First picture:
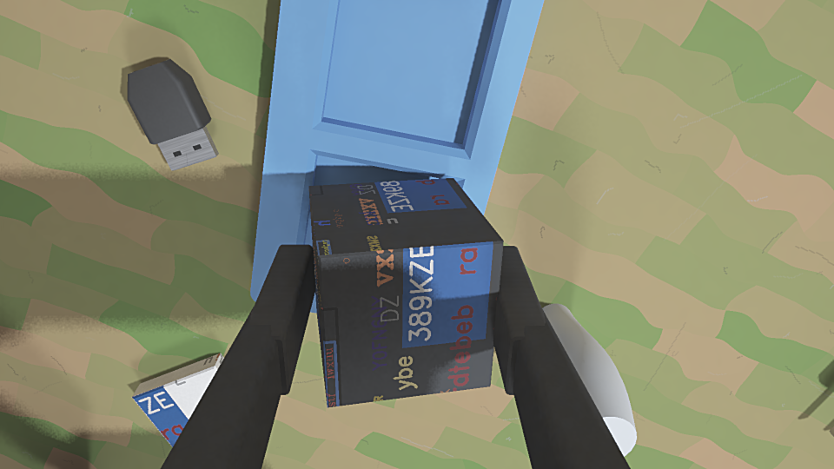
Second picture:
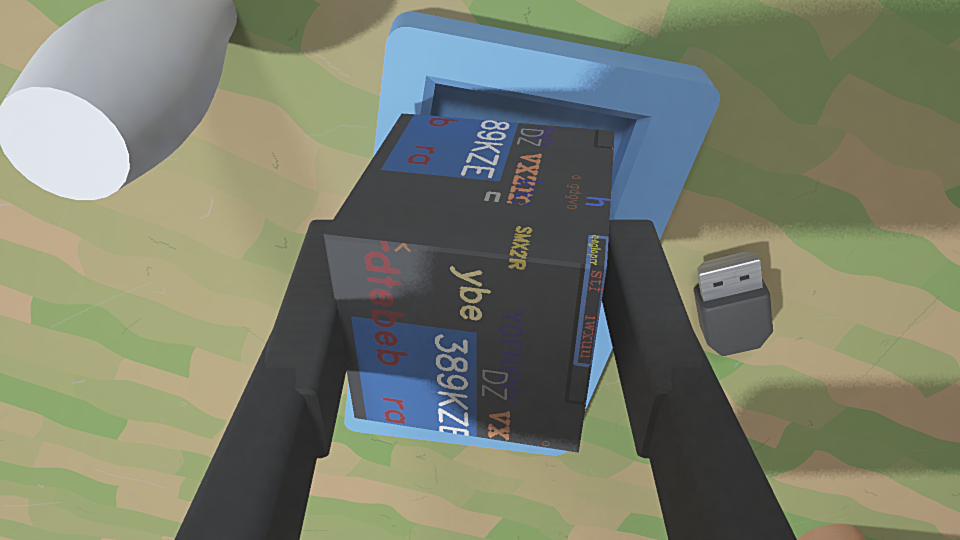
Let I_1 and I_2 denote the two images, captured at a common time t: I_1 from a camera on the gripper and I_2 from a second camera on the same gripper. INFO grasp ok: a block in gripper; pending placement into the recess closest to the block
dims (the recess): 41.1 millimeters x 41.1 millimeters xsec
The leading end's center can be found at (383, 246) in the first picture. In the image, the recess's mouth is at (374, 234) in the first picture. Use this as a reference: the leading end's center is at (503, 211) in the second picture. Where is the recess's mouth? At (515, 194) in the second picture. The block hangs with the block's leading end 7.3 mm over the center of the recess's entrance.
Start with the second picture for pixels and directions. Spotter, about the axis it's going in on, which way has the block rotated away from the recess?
Counterclockwise
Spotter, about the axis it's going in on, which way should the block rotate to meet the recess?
Clockwise
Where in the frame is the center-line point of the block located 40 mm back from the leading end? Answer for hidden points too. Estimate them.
(464, 346)
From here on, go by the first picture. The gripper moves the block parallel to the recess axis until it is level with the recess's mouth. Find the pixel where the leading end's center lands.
(383, 235)
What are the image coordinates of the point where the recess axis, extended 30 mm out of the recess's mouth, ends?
(369, 285)
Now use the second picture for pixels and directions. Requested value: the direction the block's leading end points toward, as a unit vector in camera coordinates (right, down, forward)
[0.19, -0.60, 0.78]
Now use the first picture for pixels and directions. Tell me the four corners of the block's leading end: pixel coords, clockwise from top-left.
(310, 186), (451, 178), (445, 298), (318, 310)
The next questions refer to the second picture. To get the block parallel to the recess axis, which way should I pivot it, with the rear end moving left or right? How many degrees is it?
right, 10.7°
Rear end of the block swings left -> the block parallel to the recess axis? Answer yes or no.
no
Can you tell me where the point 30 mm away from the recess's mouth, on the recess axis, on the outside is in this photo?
(523, 282)
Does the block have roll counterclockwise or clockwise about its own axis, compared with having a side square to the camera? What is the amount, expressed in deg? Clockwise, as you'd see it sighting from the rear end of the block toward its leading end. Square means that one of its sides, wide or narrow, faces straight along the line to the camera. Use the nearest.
counterclockwise, 12.1°
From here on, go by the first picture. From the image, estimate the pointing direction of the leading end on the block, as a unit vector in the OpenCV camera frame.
[-0.21, -0.42, 0.89]
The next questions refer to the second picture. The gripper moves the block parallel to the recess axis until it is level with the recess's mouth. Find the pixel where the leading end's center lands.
(502, 192)
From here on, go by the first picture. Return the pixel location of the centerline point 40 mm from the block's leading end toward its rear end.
(410, 323)
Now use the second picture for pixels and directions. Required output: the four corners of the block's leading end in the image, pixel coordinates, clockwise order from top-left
(404, 114), (612, 131), (589, 296), (415, 275)
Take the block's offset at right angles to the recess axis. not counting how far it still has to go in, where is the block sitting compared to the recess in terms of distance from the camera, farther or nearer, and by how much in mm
nearer, 0.7 mm
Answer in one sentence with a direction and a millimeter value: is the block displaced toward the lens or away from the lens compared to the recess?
It is displaced 0.7 mm toward the lens.
